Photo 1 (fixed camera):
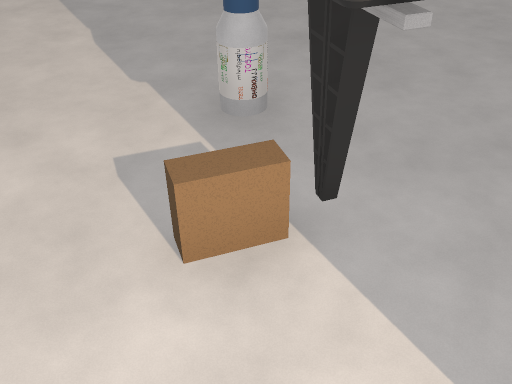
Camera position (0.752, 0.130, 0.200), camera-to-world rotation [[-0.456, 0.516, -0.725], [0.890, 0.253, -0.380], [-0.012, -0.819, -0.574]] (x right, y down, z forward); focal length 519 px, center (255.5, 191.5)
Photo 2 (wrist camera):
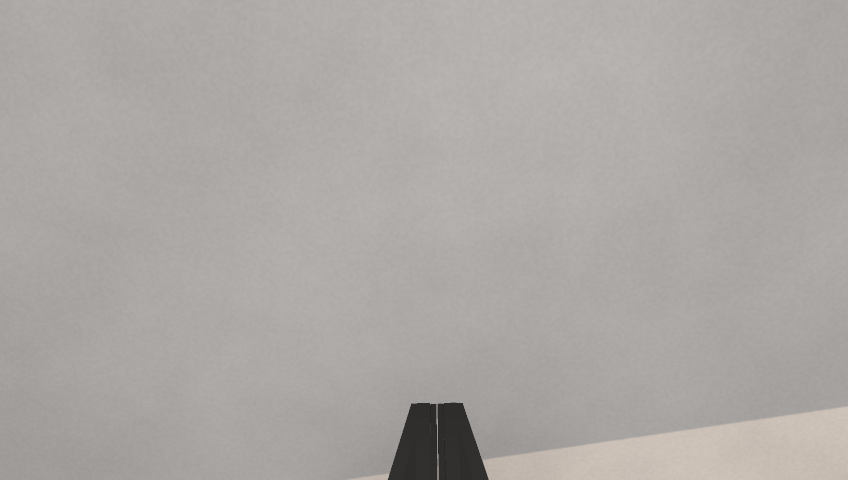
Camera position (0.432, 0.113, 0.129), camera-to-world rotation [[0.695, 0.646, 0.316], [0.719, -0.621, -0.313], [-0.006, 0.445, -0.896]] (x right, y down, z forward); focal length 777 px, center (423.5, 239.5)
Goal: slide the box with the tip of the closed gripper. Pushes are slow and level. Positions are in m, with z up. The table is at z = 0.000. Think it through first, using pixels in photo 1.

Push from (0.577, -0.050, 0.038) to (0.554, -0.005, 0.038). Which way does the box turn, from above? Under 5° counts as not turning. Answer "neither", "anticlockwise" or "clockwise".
Center of mass: (229, 201)
Path: (113, 186) to (205, 185)
The line of the push goes through the center of mass.
That leaves almost no lever to turn it.
Answer: neither
